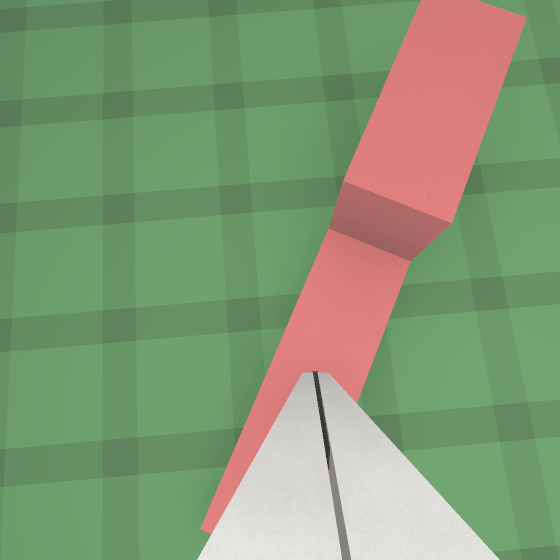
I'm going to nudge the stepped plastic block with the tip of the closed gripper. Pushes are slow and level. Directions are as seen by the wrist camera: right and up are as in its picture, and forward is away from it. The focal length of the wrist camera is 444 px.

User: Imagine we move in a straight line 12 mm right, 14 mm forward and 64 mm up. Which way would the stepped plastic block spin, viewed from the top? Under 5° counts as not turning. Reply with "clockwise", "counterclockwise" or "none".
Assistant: clockwise
